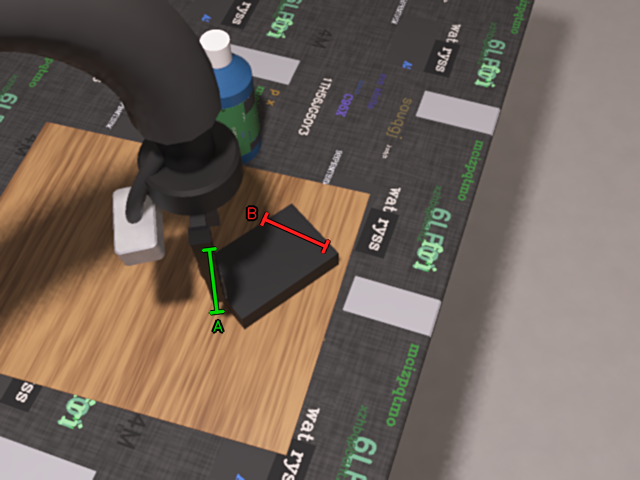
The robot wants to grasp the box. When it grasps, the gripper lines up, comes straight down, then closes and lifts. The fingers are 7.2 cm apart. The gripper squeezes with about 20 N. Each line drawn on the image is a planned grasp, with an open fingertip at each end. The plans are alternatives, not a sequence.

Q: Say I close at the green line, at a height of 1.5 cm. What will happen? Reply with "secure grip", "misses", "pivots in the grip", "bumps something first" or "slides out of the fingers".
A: slides out of the fingers

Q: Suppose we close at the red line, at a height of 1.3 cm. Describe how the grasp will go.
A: A finger hits the box on the way in.
